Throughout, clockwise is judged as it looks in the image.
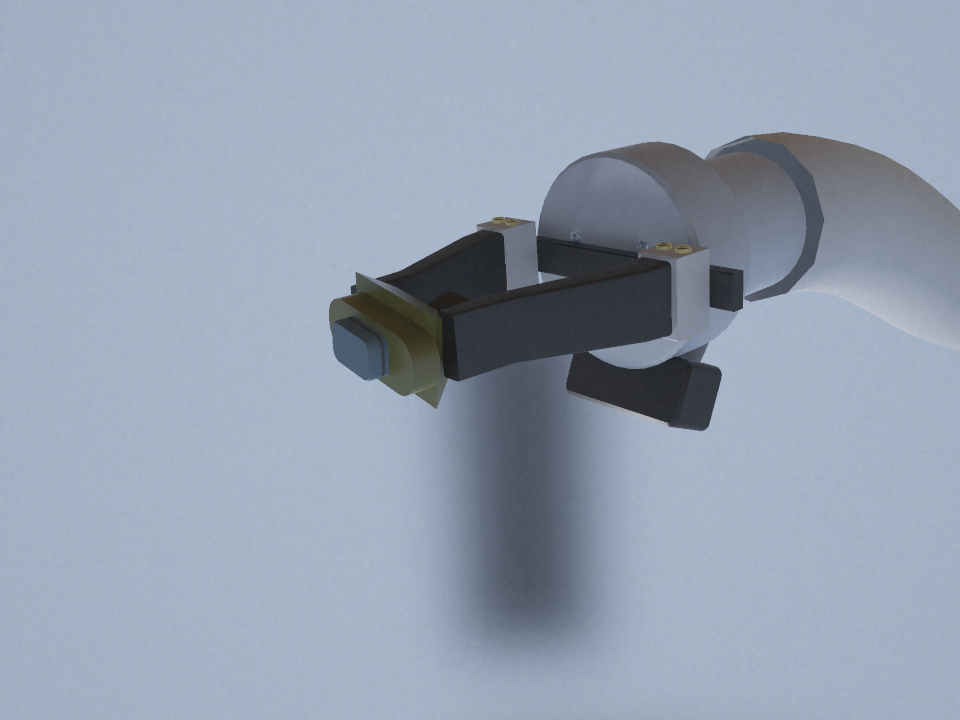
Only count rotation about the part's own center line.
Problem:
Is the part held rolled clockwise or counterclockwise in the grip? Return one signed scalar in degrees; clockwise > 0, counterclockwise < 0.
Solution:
8
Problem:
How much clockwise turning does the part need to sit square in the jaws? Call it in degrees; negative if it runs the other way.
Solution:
-8
